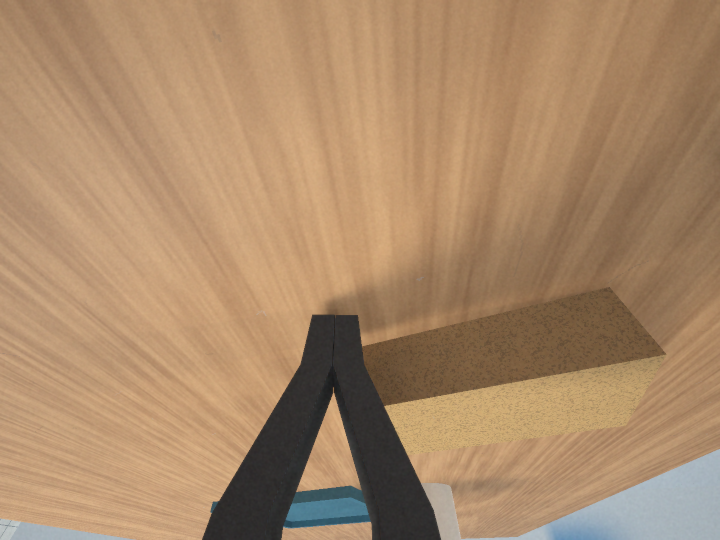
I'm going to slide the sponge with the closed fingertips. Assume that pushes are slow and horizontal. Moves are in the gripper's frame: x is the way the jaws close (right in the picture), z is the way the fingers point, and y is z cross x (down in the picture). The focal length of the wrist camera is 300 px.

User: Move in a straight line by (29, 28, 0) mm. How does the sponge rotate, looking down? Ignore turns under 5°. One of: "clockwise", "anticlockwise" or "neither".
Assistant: anticlockwise

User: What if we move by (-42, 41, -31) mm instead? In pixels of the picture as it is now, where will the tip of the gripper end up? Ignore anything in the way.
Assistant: (239, 441)

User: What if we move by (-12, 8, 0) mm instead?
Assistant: (308, 341)
